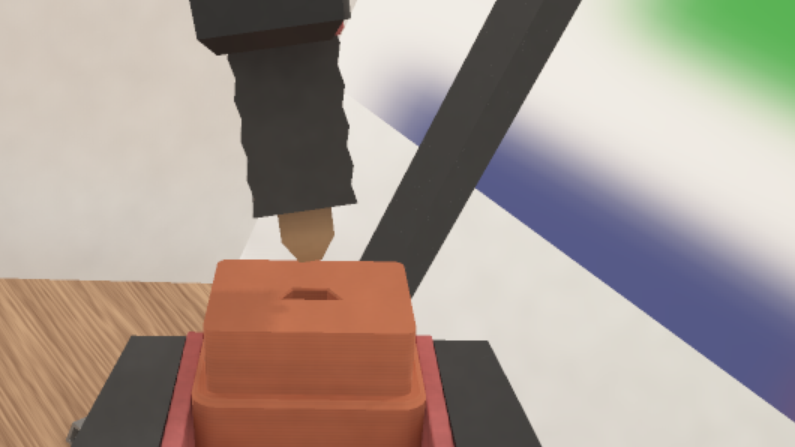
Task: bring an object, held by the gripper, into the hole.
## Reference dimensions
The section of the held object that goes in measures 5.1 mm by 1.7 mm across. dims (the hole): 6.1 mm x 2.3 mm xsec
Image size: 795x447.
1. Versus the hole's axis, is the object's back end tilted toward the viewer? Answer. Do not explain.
No

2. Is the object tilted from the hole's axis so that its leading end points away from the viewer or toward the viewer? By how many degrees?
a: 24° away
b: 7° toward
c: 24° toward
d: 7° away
b
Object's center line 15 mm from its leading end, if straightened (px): x=313, y=105

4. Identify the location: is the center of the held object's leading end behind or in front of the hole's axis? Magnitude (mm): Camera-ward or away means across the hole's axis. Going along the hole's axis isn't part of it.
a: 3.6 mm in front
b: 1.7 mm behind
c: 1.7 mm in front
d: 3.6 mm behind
c
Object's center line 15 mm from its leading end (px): x=289, y=102

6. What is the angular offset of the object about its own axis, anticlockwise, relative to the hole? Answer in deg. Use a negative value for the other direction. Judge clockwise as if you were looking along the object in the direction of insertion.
5

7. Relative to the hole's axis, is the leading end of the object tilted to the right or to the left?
Right
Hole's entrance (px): x=310, y=293
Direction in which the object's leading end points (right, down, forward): [0.13, 0.91, 0.39]
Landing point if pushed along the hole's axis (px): x=310, y=301
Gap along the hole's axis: 4.5 mm
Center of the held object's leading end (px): x=310, y=260
